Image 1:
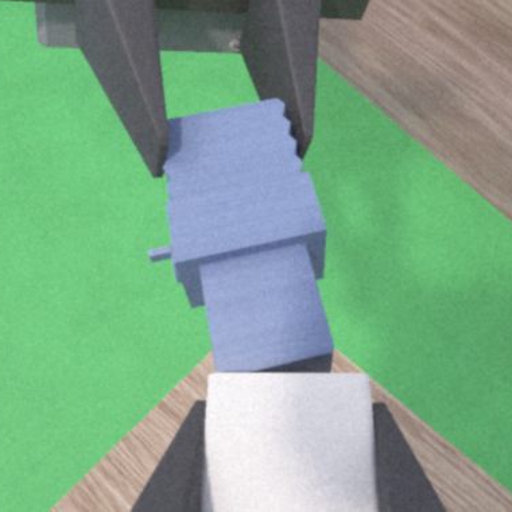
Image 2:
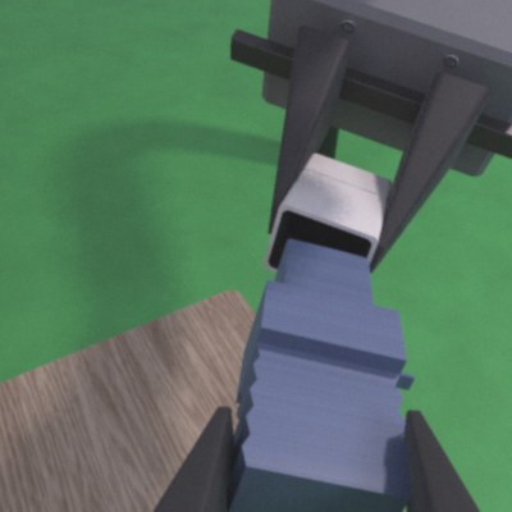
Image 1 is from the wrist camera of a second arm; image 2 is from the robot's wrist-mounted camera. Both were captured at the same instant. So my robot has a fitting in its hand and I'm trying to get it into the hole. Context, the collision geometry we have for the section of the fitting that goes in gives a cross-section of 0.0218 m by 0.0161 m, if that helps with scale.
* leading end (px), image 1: x=278, y=377
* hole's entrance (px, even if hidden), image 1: x=288, y=389
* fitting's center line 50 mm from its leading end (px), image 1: x=232, y=167
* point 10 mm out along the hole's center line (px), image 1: x=288, y=334
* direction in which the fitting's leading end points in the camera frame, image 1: [0.22, 0.78, -0.59]
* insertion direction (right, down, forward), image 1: [0.00, 0.82, -0.57]
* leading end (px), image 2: x=319, y=270
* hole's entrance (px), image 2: x=318, y=253
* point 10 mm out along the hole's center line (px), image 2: x=309, y=274
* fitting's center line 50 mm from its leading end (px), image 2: x=318, y=439
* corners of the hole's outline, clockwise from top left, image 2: x=283, y=208, x=373, y=241, x=351, y=297, x=266, y=265
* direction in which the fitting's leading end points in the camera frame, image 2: [0.02, -0.48, 0.88]
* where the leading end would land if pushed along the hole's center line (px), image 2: x=321, y=264
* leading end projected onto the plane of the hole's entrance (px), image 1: x=278, y=392

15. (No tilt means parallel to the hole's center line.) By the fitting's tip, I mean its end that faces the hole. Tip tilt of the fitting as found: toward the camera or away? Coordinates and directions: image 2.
As found, the tip is tilted 2° toward the camera.

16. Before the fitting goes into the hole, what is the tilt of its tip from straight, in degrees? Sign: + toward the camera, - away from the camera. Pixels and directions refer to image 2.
+2°

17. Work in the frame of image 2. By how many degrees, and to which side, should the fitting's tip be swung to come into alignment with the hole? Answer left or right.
13 degrees, right

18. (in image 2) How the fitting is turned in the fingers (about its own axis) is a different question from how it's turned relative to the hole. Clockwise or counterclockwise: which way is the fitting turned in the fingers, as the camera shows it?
clockwise

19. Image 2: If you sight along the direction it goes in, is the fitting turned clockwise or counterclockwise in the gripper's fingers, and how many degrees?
Clockwise, 16 degrees

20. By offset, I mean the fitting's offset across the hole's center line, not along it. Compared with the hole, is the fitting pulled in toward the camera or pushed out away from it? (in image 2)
Pushed out

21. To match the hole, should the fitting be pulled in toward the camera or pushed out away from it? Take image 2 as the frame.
Pulled in

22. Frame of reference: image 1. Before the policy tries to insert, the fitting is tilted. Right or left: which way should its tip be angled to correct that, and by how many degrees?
Left, 13 degrees

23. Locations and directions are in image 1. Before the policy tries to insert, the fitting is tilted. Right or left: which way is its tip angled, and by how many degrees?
Right, 13 degrees
